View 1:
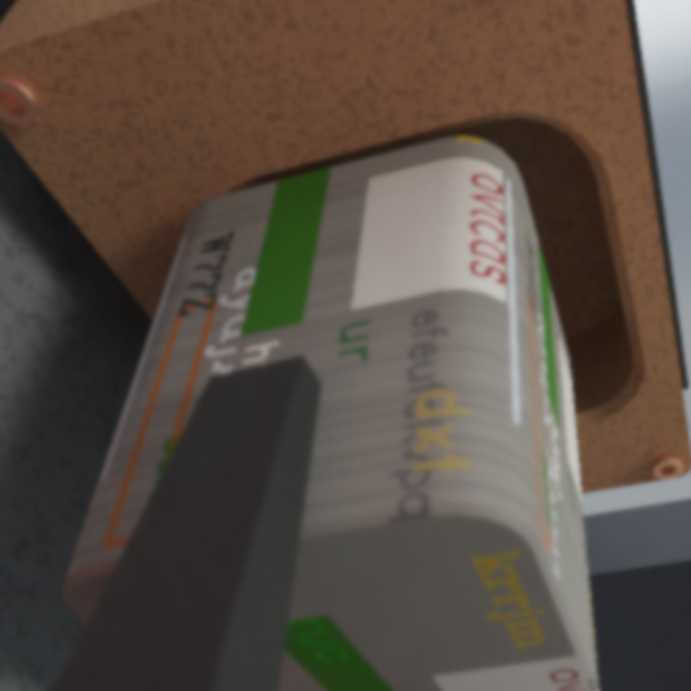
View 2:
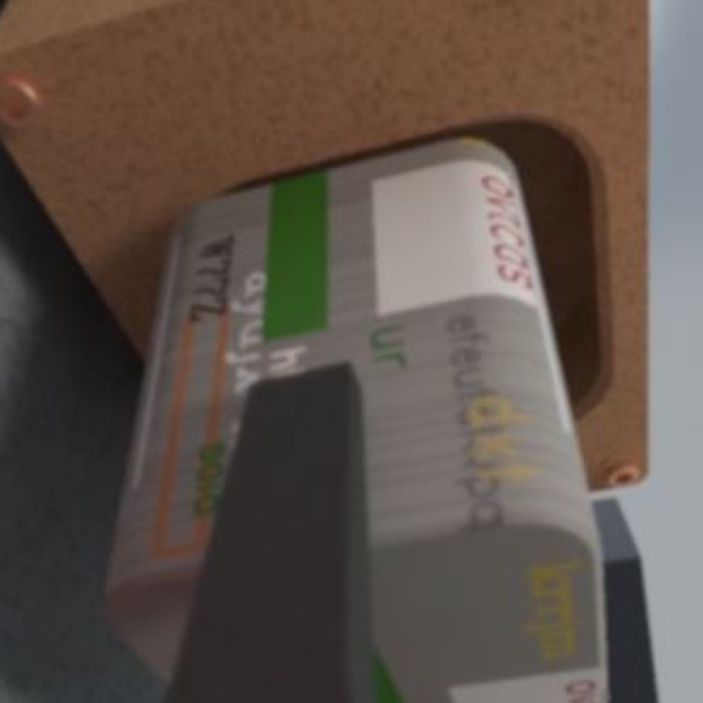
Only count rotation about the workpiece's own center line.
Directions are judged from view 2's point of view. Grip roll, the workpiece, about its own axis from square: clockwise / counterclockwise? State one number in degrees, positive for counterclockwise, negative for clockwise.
-2
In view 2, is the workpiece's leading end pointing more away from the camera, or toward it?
Away
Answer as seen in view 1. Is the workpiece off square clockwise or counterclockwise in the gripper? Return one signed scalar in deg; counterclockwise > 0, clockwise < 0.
-2
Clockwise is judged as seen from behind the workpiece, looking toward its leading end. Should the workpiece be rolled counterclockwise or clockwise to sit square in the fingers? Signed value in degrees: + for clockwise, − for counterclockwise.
-2
